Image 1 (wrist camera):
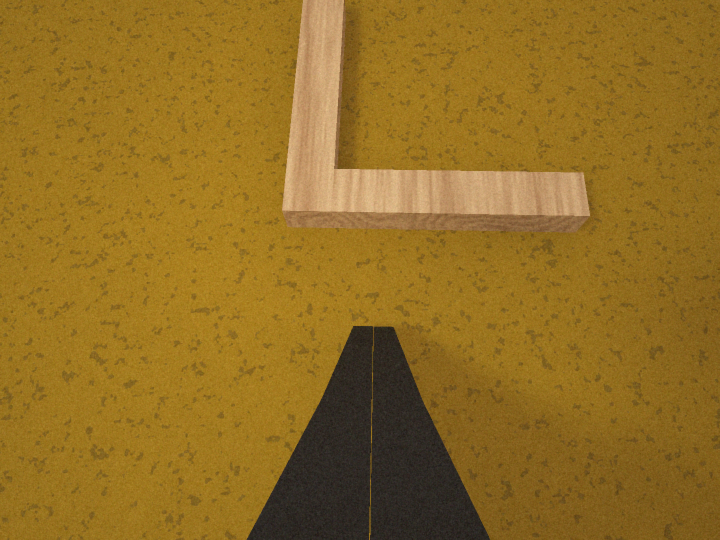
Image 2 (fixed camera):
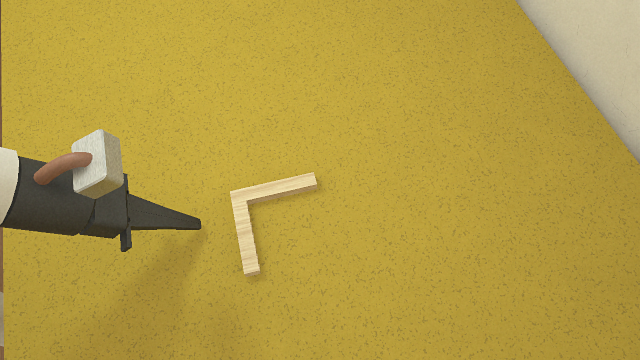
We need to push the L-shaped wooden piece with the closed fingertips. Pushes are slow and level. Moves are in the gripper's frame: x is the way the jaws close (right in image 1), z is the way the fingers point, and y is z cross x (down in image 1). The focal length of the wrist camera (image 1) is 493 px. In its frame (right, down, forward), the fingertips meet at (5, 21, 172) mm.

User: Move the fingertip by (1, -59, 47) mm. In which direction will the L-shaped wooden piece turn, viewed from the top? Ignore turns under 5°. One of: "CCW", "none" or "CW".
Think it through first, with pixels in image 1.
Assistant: The push goes from (373, 331) to (378, 150).
In image 1, it goes mostly up.
The center of mass is at (377, 144).
The push's line passes through the center of mass.
Pushing up, through the center of mass, slides it with almost no turn.
Answer: none
